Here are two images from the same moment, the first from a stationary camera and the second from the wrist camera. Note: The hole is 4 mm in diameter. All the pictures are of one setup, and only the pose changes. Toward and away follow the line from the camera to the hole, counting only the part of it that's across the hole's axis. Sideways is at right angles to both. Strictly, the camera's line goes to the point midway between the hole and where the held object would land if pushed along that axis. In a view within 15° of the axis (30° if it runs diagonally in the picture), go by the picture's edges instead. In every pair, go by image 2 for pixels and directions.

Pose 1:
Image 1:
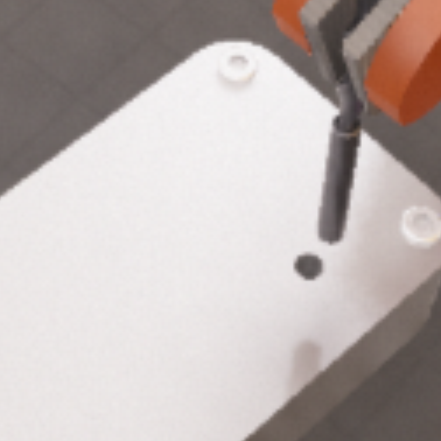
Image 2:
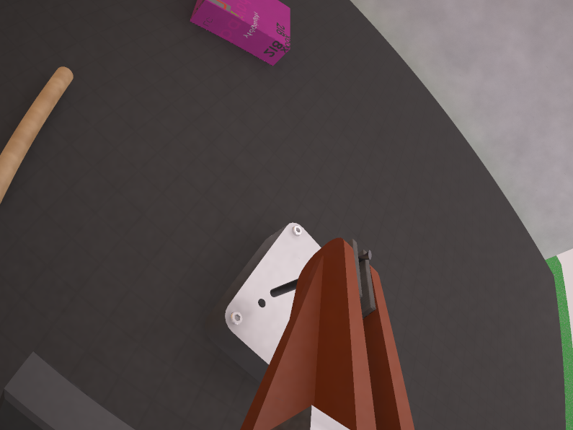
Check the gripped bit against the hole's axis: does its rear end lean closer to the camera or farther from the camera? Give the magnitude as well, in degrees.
2° farther
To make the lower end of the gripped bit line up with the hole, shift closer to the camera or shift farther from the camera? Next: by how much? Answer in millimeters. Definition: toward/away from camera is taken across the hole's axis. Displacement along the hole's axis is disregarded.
0.8 mm farther
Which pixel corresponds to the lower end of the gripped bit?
(272, 293)
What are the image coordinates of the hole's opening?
(261, 303)
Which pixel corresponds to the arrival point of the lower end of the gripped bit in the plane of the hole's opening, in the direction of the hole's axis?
(258, 300)
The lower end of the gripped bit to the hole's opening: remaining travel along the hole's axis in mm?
10.4 mm

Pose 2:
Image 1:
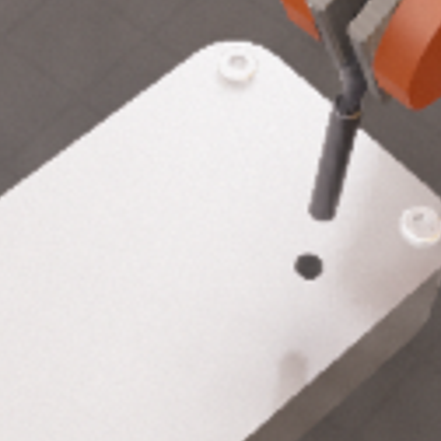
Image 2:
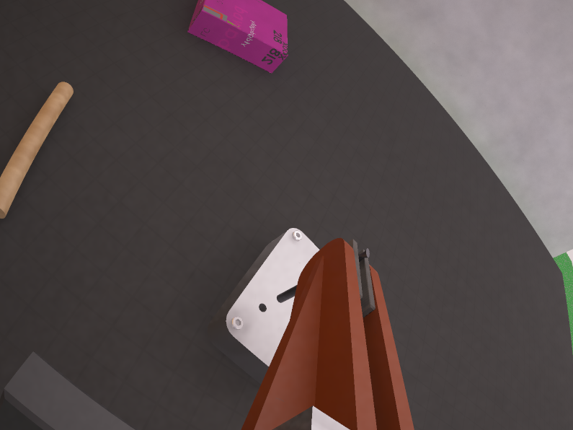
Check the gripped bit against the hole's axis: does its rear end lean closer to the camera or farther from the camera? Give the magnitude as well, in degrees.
0°
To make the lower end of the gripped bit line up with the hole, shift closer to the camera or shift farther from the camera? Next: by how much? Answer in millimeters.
0.0 mm
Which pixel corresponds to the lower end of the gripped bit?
(279, 298)
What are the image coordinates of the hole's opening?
(262, 307)
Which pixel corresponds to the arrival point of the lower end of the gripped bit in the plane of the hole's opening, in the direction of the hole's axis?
(262, 307)
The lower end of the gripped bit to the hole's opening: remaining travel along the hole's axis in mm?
13.1 mm

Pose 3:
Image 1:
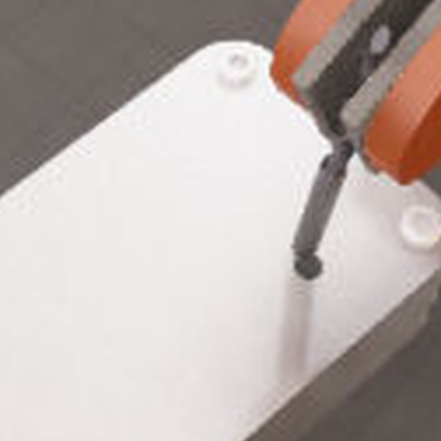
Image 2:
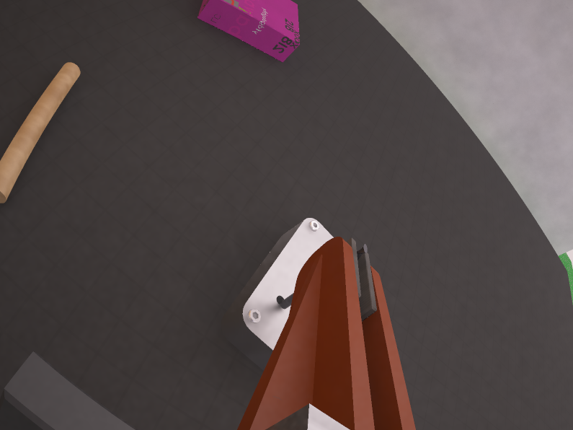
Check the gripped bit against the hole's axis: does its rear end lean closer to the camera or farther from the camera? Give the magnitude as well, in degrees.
0°
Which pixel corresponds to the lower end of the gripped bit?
(283, 305)
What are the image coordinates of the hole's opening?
(280, 300)
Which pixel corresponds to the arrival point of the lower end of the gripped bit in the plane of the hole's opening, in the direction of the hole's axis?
(282, 305)
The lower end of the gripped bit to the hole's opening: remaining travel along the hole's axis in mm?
0.5 mm

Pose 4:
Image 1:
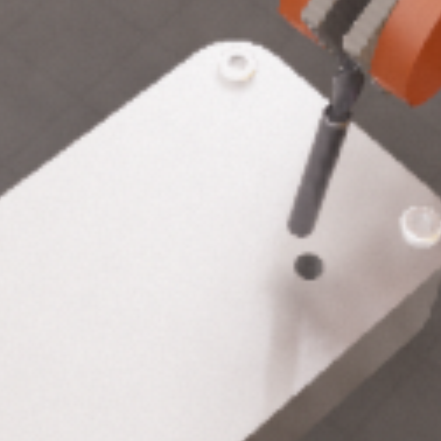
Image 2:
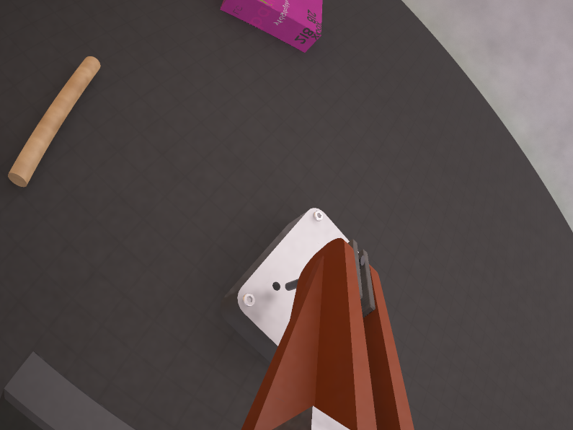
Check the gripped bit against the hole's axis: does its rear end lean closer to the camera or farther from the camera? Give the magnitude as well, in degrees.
6° closer
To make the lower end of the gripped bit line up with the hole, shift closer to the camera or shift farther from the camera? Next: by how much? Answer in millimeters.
1.0 mm closer
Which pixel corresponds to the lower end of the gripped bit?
(288, 286)
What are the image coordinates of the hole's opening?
(276, 286)
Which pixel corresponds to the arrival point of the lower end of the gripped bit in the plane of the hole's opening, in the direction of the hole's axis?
(280, 290)
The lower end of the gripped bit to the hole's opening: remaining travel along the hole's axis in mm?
6.3 mm

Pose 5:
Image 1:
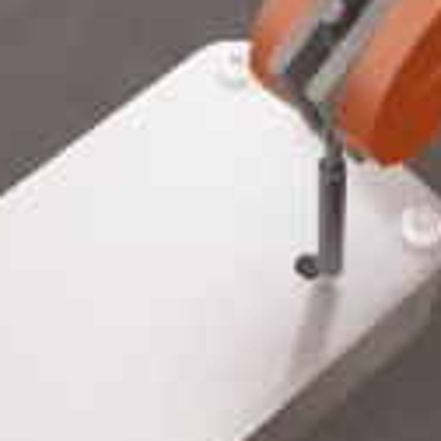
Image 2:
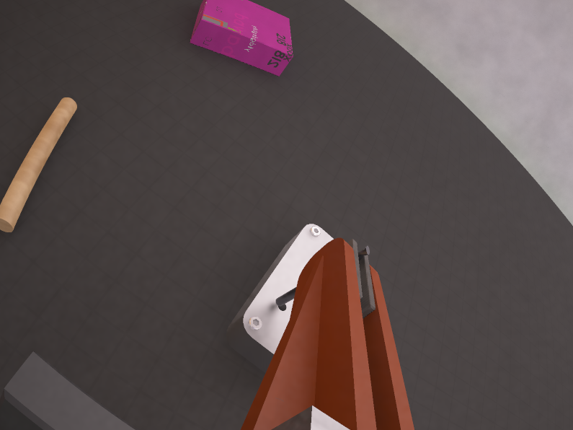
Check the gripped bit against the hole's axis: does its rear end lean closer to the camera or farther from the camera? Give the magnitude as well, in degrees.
5° farther
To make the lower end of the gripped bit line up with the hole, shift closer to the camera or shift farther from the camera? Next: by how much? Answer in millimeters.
1.6 mm farther
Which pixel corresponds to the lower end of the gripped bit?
(278, 302)
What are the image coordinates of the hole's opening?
(282, 306)
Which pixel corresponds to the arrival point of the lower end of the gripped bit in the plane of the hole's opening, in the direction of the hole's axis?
(276, 304)
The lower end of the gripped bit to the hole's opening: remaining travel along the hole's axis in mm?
2.0 mm
